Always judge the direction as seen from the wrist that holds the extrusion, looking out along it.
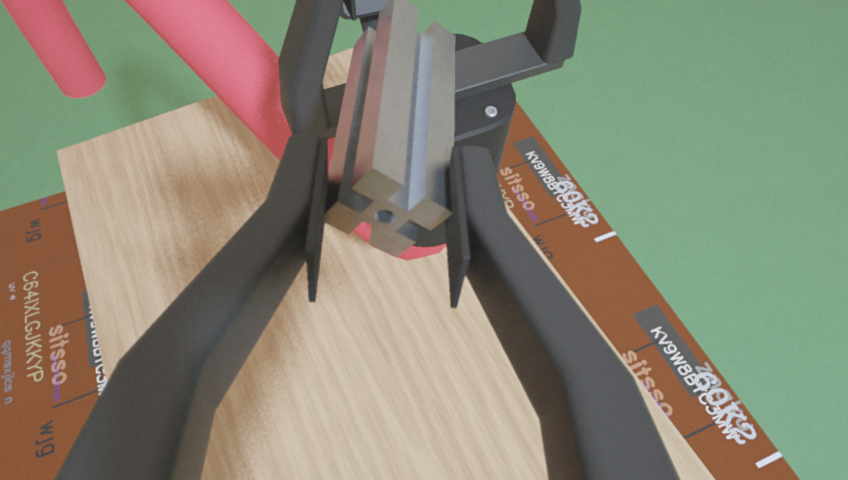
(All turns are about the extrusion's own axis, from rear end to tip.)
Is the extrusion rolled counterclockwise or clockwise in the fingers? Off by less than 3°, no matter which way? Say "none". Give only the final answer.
clockwise
